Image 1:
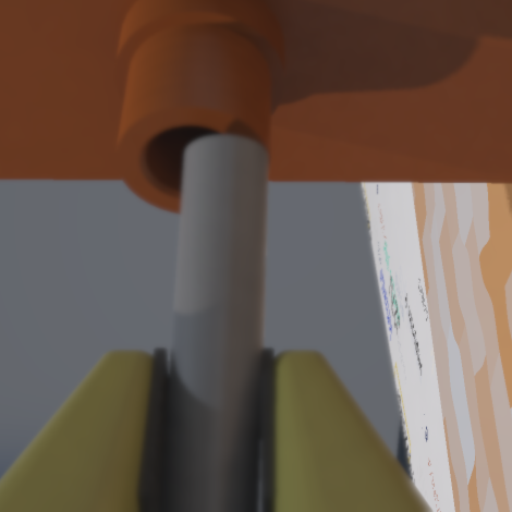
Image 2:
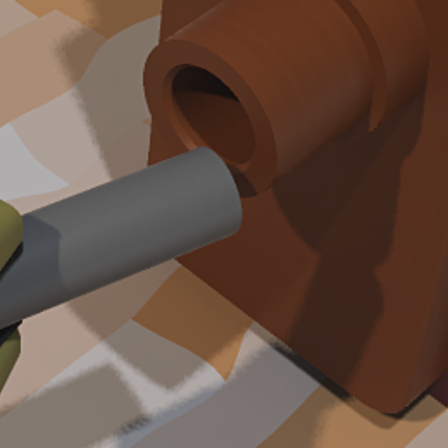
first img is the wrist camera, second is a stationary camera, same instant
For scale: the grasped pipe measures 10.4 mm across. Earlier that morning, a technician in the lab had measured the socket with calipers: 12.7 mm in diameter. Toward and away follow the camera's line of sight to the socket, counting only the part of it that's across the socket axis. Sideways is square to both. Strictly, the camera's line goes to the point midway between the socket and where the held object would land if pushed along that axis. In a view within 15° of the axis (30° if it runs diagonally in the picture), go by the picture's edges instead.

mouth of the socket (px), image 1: (193, 164)
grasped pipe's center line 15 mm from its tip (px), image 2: (99, 236)
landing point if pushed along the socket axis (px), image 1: (227, 135)
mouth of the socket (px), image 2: (208, 119)
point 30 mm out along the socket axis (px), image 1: (177, 357)
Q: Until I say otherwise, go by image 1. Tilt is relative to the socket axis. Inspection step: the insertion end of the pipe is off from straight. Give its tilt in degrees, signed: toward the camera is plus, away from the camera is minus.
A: 15°
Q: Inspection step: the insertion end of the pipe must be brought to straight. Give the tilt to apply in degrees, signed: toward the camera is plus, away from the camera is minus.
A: -15°
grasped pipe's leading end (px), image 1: (226, 156)
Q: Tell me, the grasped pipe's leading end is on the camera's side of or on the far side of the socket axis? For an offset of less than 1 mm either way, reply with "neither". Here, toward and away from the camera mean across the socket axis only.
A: camera's side
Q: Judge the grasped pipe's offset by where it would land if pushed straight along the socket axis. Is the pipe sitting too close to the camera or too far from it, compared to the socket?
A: Too close
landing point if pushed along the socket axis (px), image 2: (239, 173)
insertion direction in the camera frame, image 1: [0.01, -0.75, 0.66]
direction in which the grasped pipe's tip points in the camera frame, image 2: [0.86, -0.31, 0.40]
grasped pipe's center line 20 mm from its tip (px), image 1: (219, 307)
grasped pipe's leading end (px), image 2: (216, 190)
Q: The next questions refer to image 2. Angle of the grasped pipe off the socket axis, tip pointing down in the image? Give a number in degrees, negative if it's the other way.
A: 14
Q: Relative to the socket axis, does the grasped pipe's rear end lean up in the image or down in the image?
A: up
